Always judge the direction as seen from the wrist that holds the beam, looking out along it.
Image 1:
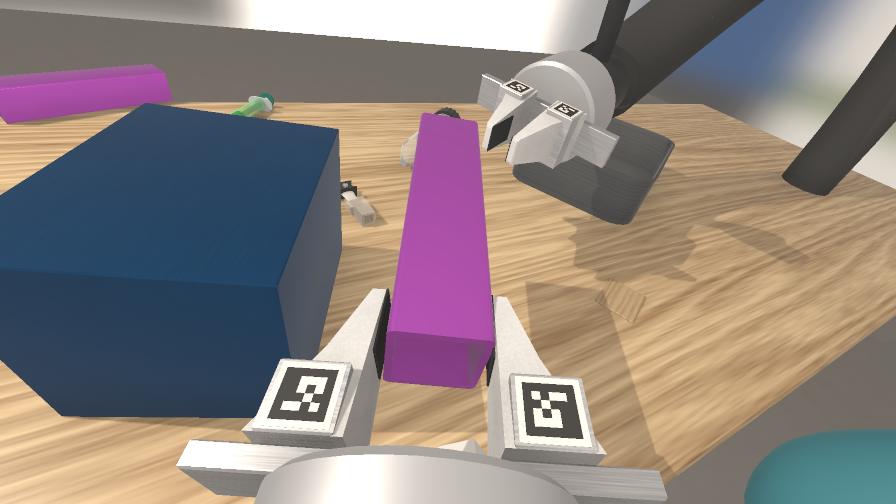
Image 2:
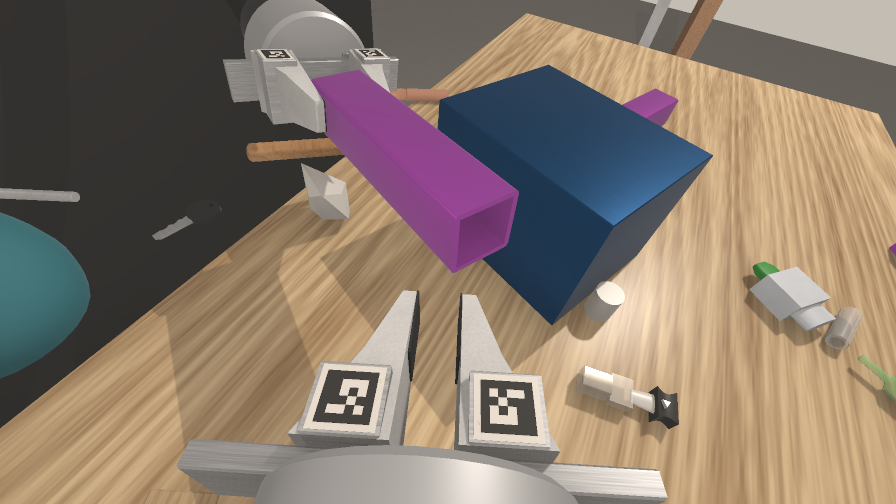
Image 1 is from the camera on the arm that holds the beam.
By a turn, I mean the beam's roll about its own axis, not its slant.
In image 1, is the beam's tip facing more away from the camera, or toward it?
Away

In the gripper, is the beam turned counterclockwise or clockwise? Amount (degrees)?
Clockwise, 8°
